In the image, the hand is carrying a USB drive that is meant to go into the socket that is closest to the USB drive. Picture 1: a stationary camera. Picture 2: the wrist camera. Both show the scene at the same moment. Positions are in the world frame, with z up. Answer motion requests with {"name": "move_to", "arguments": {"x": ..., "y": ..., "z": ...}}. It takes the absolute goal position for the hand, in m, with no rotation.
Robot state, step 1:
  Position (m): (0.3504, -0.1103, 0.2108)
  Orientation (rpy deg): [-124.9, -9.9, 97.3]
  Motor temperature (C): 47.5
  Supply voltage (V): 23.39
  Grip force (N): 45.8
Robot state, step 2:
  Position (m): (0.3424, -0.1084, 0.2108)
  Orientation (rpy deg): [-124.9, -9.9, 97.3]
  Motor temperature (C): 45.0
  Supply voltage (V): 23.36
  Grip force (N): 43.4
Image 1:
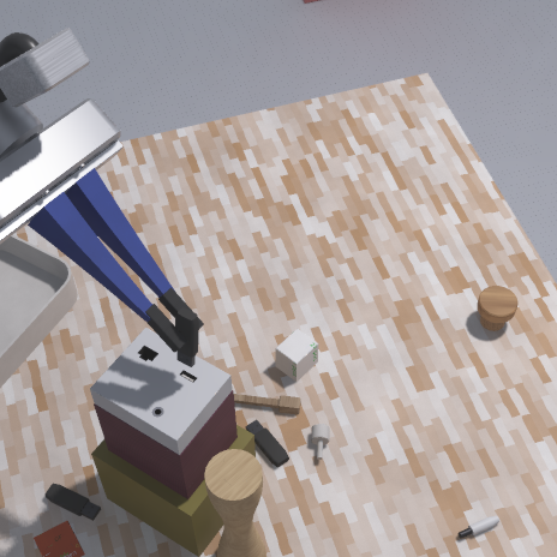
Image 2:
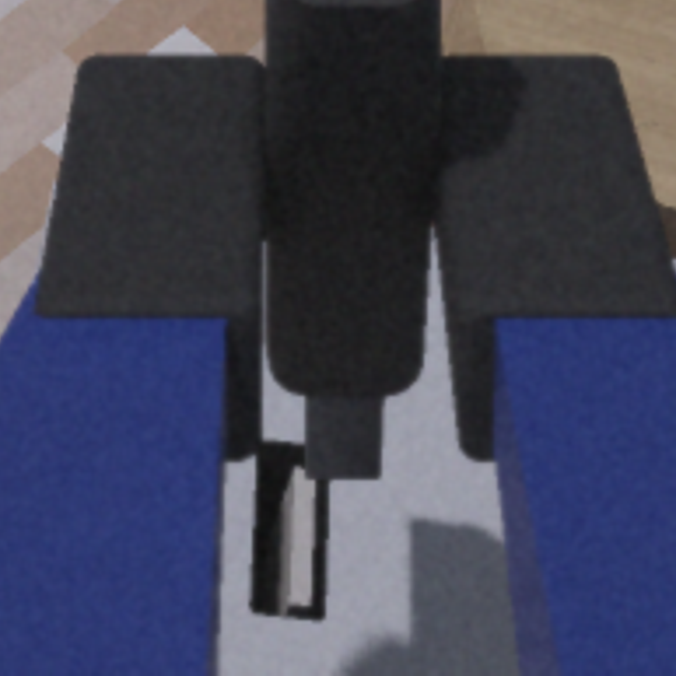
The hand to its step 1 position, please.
{"name": "move_to", "arguments": {"x": 0.3504, "y": -0.1103, "z": 0.2108}}
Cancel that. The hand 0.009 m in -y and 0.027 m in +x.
{"name": "move_to", "arguments": {"x": 0.3694, "y": -0.1174, "z": 0.2108}}
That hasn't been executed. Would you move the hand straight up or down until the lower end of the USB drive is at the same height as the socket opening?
{"name": "move_to", "arguments": {"x": 0.3424, "y": -0.1084, "z": 0.1931}}
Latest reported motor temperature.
45.0 C
